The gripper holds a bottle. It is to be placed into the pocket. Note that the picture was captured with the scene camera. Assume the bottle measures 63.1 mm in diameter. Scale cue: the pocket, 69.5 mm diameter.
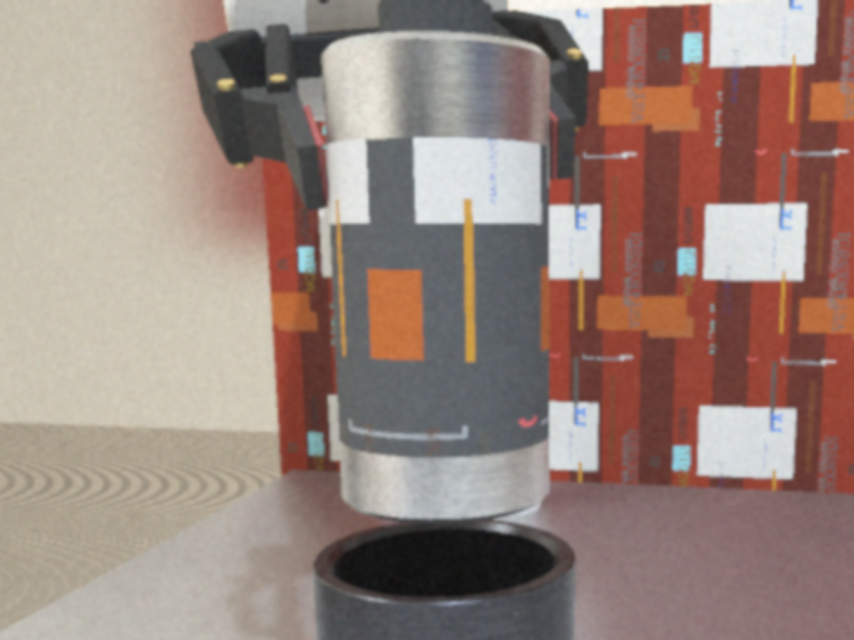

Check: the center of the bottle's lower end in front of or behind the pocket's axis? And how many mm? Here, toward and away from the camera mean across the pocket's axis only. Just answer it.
In front, 5.4 mm

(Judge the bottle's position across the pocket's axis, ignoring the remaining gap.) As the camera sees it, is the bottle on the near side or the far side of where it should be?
the near side

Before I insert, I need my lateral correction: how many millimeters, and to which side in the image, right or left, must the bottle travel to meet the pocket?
0.9 mm, left

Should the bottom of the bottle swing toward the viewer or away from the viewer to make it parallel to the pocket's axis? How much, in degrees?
0.0°
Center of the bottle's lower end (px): (447, 495)
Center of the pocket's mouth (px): (445, 555)
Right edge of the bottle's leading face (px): (542, 492)
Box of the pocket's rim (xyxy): [334, 523, 554, 594]
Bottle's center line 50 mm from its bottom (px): (443, 332)
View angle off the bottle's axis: 74.7°
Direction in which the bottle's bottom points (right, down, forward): [0.00, 0.98, 0.20]

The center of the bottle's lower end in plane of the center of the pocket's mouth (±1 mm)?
No
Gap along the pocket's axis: 20.9 mm
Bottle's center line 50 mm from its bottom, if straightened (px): (443, 332)
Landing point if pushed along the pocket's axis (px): (448, 560)
